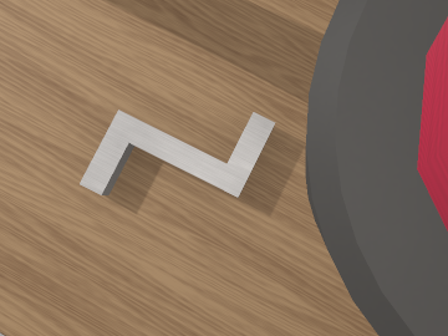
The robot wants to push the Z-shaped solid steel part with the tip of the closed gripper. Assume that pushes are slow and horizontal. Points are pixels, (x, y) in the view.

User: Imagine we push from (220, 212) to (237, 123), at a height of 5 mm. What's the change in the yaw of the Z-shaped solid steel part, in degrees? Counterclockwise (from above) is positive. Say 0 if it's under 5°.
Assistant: 41

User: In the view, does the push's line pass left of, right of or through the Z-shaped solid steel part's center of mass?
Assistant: Right of it

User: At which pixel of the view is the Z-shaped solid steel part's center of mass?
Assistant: (179, 154)

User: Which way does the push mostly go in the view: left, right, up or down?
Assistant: up
